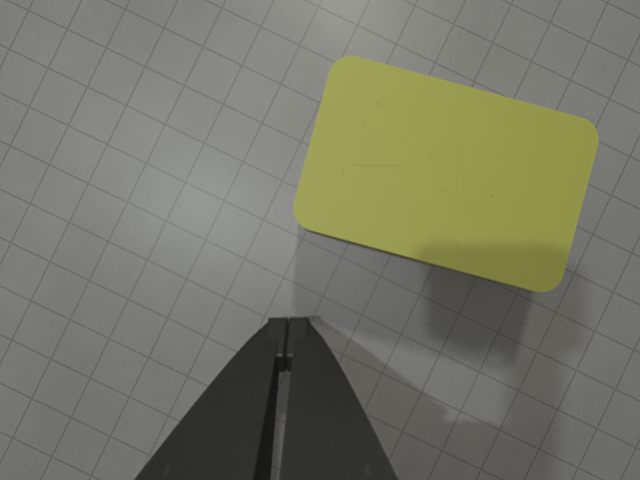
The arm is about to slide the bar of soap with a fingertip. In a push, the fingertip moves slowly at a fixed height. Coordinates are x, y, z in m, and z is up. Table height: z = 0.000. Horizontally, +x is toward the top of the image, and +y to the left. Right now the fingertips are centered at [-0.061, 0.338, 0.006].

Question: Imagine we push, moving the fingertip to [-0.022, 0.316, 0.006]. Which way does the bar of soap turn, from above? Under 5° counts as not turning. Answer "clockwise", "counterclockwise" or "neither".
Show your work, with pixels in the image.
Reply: The push goes from [289, 325] to [356, 207].
In the image, it goes mostly up.
The center of mass is at [431, 181]. Projected to the push's height, it's at [424, 185].
The push's line passes left of the center of mass.
Pushing up, left of the center of mass, turns it clockwise.
Answer: clockwise
